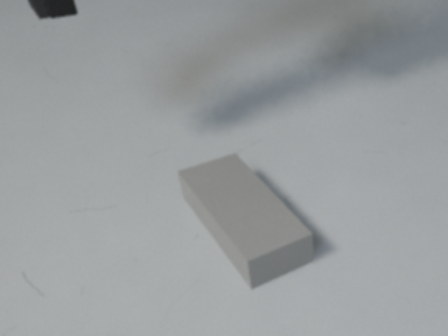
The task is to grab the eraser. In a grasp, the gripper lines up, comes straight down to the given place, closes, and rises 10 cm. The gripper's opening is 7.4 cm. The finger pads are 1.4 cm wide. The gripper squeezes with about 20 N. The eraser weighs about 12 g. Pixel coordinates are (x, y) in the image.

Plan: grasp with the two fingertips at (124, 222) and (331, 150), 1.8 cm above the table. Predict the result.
The fingers miss it, and close on air.
